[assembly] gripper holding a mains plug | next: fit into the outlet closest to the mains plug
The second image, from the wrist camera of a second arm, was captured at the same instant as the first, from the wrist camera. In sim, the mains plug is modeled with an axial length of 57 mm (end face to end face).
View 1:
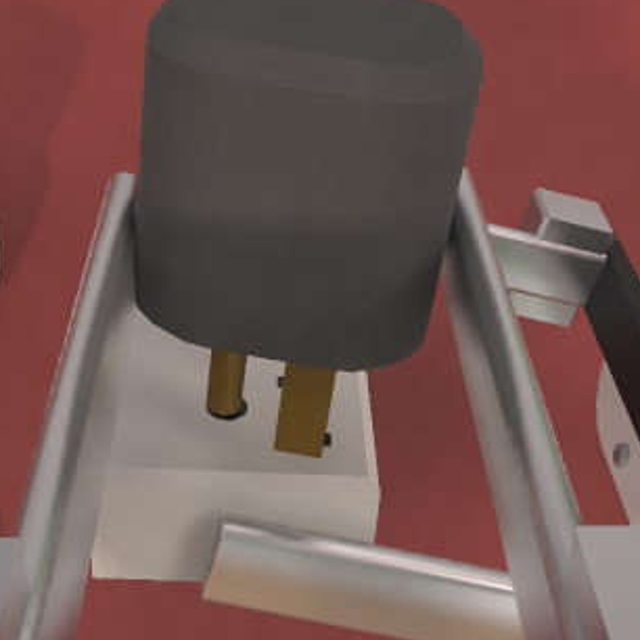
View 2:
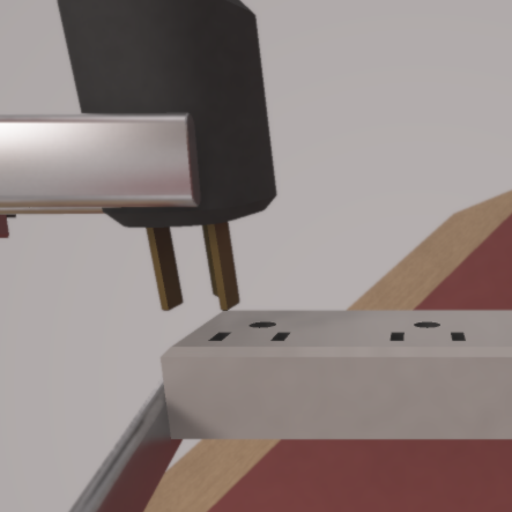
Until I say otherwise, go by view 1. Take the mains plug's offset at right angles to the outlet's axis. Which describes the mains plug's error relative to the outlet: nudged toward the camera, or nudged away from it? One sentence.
It's nudged toward the camera.

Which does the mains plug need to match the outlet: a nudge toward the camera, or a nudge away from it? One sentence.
It needs a nudge away from the camera.

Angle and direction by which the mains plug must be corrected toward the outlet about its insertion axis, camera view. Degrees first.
8° counterclockwise

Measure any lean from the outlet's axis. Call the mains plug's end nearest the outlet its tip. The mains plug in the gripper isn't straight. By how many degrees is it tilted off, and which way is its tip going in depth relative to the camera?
2°, tip away from the camera

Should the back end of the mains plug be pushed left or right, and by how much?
Left, 3°

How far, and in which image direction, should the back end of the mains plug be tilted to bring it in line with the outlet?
3° to the left
